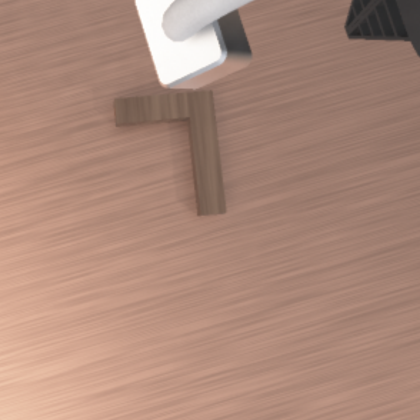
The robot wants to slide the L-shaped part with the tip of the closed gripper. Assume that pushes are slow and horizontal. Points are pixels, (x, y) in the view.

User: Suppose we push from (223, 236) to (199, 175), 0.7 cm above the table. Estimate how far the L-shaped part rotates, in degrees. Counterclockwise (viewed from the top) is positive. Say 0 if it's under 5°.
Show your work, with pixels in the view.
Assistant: In the view, it goes mostly up.
The center of mass is at (184, 137).
The push's line passes through the center of mass.
Pushing up, through the center of mass, slides it with almost no turn.
Answer: 0
